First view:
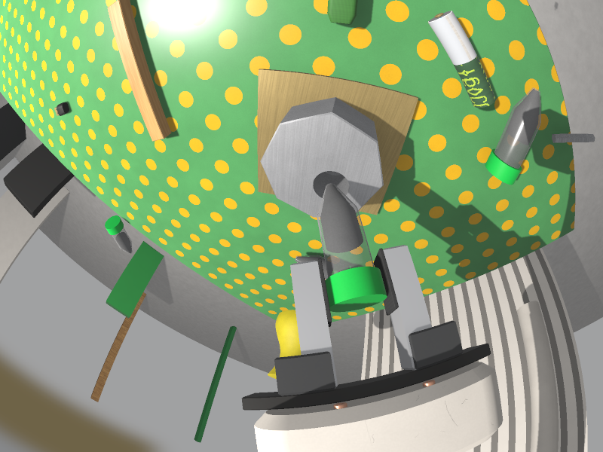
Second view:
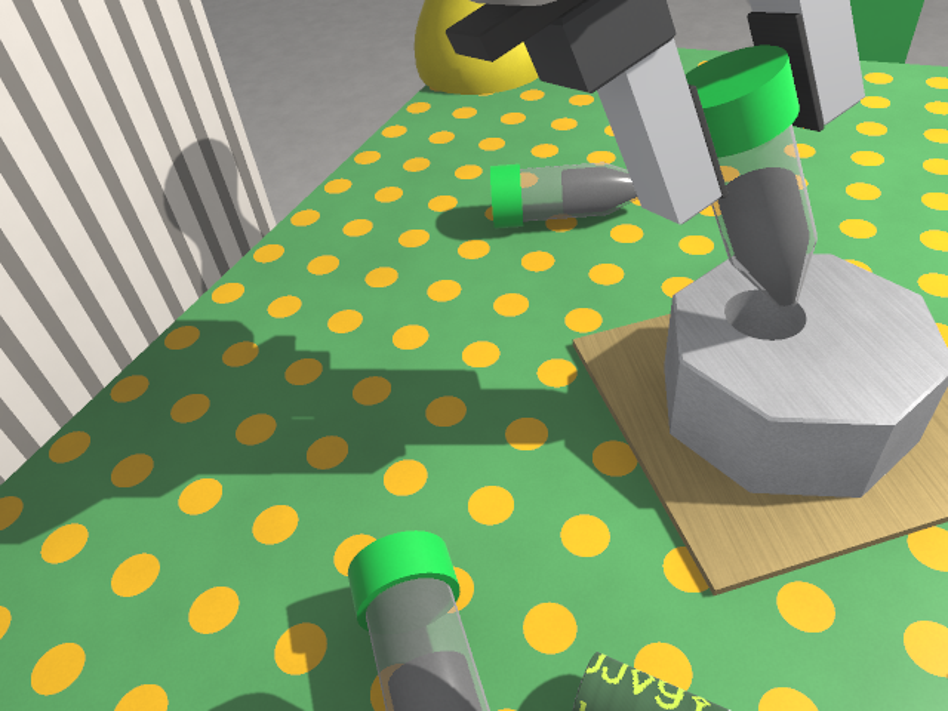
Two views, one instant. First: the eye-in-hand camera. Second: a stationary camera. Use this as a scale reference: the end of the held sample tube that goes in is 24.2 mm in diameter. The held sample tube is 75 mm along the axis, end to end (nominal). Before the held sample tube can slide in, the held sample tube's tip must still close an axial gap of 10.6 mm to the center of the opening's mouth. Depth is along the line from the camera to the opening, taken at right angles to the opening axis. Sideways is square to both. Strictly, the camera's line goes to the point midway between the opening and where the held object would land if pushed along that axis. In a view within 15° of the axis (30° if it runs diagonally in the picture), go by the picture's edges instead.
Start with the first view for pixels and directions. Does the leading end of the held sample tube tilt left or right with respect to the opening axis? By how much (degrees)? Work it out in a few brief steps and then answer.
Leading end at x=330, y=186
50 mm back along its center line: x=348, y=258
If it were straight, that would be at x=320, y=247
The difference has a component of 30.7 px right
At about 1.99 px/mm, that's 30.7 / 1.99 = 15.4 mm
Its rear end leans asin(15.4 / 50) = 18° that way, so its leading end points left
Answer: Left, 18°

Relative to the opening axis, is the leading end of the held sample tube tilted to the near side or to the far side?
Near side

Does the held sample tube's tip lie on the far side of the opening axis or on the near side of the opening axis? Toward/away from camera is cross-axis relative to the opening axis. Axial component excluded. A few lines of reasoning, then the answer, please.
The first view: leading end at x=330, y=186, opening at x=331, y=186
The second view: leading end at x=787, y=302, opening at x=764, y=314
Let g be the gap along the axis, d the offset away from the first view's camera, and s the offset to the right in the first view
s ≈ -0.4 mm
In the first view it looks 0.0 mm out along the axis: 0.59 g + 0.81 d = 0.0
In the second view it looks 5.4 mm across the axis (right is positive): -0.66 d - 0.75 s = 5.4
Solving: g = 10.6 mm, d = -7.7 mm
Answer: Near side
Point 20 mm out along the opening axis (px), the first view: x=328, y=205
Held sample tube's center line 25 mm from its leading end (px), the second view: x=769, y=237
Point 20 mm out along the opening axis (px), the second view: x=776, y=264
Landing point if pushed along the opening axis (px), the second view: x=780, y=328
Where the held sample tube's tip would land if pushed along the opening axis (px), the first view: x=331, y=177

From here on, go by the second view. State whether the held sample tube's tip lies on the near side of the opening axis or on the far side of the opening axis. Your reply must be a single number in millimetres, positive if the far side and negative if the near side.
-5.4

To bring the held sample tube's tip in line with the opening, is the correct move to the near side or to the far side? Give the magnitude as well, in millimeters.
Far side, 5.4 mm
